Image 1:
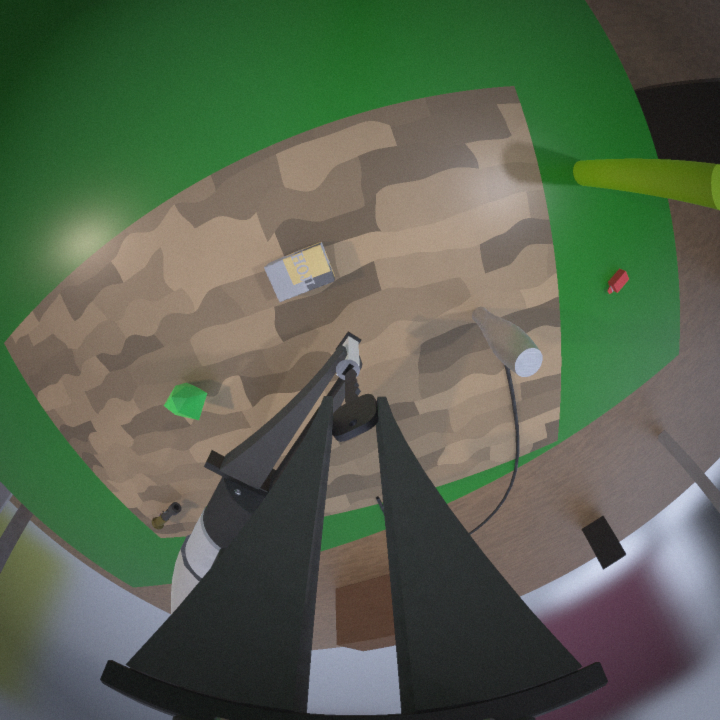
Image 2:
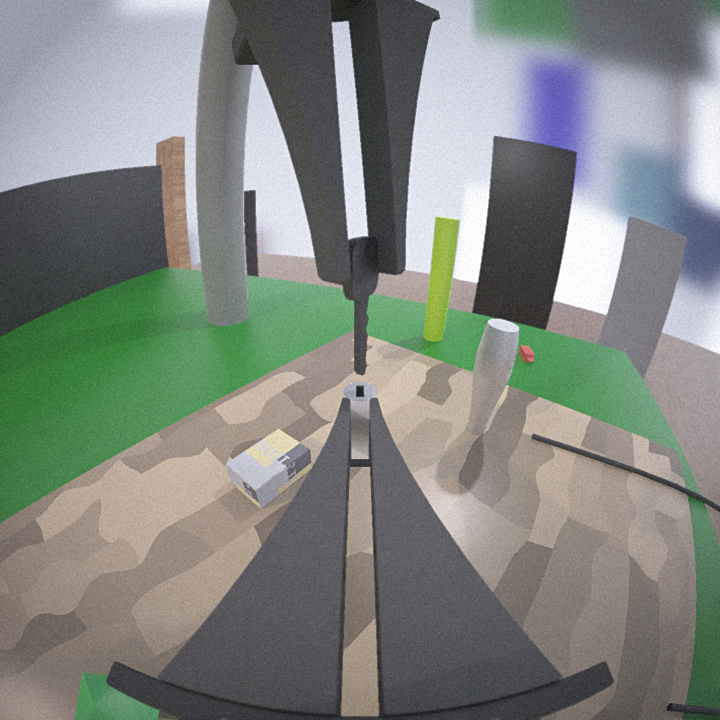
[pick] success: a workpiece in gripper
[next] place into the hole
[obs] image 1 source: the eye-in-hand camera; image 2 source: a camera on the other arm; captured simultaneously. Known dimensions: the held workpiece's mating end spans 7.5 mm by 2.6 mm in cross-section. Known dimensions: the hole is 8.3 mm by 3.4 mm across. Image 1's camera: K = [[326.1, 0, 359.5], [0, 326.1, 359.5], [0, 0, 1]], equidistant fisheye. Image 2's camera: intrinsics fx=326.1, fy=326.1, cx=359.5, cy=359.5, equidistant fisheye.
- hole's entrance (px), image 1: (347, 370)
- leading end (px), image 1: (351, 371)
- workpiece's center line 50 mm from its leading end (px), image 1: (355, 427)
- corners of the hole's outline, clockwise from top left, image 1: (349, 363), (354, 366), (346, 376), (341, 374)
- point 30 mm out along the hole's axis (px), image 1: (347, 399)
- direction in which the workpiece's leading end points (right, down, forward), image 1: [-0.05, -0.43, 0.90]
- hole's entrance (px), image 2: (359, 391)
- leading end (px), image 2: (361, 373)
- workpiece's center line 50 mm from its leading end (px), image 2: (362, 247)
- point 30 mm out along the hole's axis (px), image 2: (359, 322)
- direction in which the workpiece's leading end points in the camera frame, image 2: [-0.01, 0.89, 0.45]
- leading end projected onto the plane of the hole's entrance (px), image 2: (361, 386)
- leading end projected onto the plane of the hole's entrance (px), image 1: (351, 366)
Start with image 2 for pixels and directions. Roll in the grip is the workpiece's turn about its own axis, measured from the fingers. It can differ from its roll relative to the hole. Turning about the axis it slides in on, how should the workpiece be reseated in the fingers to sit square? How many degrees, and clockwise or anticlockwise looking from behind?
30 degrees clockwise
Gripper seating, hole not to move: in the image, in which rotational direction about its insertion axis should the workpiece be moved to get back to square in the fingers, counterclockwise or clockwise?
Clockwise
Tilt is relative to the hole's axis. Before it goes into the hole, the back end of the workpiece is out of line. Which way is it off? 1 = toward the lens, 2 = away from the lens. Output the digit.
2
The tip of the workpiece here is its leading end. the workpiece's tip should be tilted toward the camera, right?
no
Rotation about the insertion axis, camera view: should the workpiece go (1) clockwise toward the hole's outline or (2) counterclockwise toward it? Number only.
2
